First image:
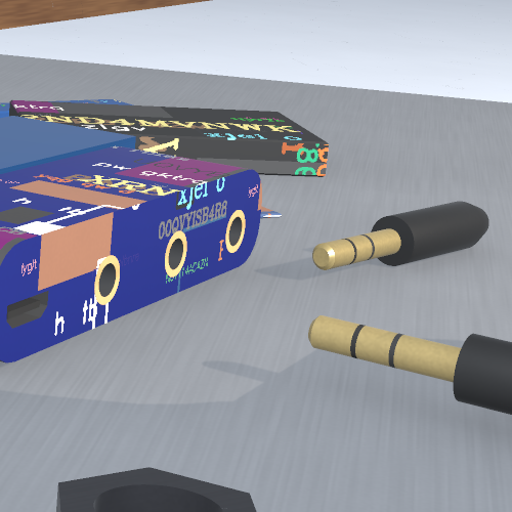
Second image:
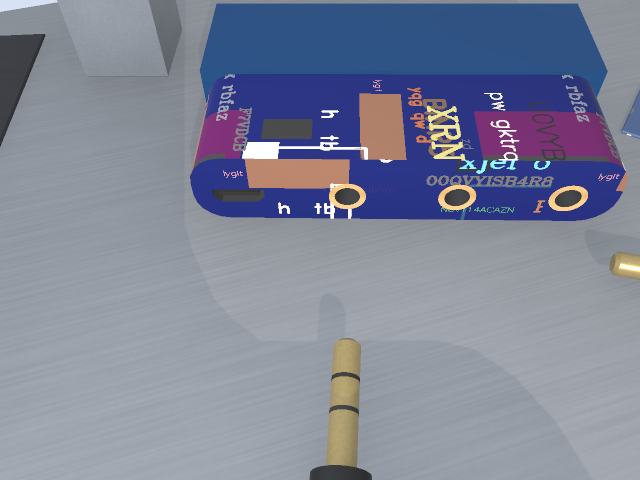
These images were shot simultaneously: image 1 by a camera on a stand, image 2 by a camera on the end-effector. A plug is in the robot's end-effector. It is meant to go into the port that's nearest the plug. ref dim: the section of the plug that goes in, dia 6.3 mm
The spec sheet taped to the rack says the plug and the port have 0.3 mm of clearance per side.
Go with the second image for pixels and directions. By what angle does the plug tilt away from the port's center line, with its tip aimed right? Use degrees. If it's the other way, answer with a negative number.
2

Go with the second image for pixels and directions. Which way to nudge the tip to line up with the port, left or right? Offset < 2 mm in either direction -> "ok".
ok
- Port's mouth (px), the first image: (107, 280)
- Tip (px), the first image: (313, 330)
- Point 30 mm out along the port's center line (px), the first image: (241, 310)
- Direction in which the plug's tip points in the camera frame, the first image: [-0.81, -0.19, 0.55]
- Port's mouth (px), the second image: (347, 196)
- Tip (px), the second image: (347, 342)
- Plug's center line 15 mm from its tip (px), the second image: (344, 404)
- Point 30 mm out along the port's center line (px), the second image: (347, 286)
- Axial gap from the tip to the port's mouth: 45.1 mm
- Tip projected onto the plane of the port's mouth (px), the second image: (347, 198)
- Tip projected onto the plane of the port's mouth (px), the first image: (107, 284)
